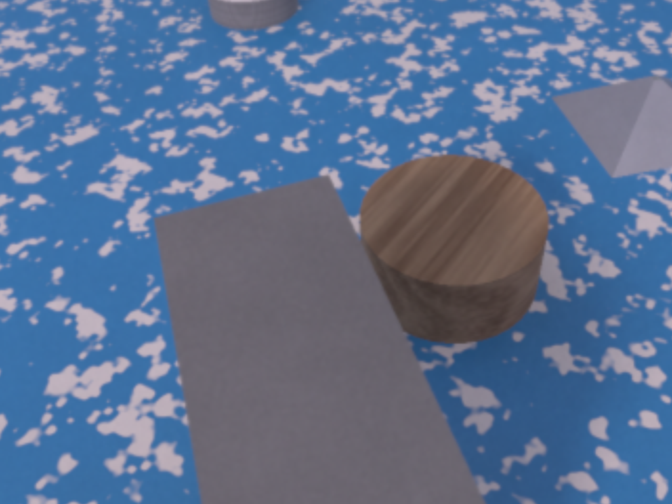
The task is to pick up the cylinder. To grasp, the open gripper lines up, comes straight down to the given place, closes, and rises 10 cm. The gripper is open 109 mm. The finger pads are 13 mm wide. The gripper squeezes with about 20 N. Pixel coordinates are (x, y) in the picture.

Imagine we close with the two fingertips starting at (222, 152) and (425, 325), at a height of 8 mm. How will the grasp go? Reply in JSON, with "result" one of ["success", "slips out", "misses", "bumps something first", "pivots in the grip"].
{"result": "bumps something first"}
